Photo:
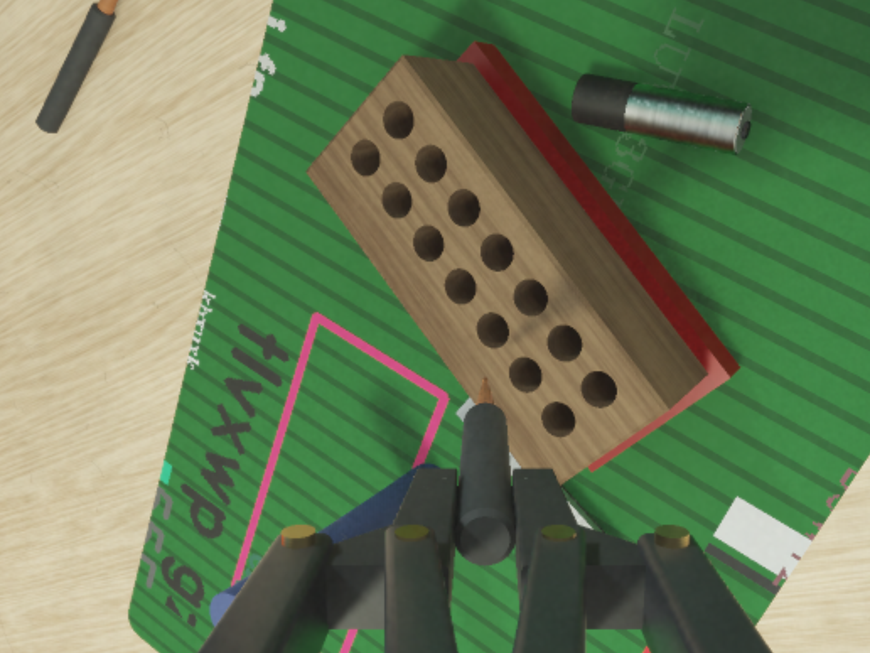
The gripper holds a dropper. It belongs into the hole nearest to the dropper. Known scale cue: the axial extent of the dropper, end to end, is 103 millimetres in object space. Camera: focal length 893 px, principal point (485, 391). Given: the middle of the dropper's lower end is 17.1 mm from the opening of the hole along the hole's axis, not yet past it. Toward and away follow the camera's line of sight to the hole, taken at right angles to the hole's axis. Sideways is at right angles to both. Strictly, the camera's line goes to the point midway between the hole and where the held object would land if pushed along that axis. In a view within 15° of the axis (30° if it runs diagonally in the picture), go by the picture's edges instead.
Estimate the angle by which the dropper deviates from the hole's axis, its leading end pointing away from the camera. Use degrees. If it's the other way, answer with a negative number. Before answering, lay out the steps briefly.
Leading end at (485, 379)
50 mm back along its center line: (485, 436)
If it were straight, that would be at (376, 435)
The difference has a component of 79.6 px towards the camera
At about 3.82 px/mm, that's 79.6 / 3.82 = 20.8 mm
Its rear end leans asin(20.8 / 50) = 25° that way, so its leading end points away from the camera
So: 25

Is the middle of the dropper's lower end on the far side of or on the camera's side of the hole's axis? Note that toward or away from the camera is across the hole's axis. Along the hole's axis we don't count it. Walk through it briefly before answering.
Leading end at (485, 379), hole at (525, 374)
Gap along the axis ≈ 17.1 mm
Pushed straight in, it lands at (513, 365)
Its miss has a component of 5.5 px away from the camera
Scale that way ≈ 3.14 px/mm
Offset = 5.5 / 3.14 = 1.8 mm
So: Far side

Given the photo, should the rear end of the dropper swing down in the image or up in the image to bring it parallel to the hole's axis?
Up

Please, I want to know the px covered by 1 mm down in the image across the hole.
3.6

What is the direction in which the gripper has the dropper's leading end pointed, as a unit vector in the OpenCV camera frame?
[0.00, -0.25, 0.97]

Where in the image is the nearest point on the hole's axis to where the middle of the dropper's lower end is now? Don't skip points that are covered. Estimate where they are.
(497, 390)

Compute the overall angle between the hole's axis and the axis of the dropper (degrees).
28°
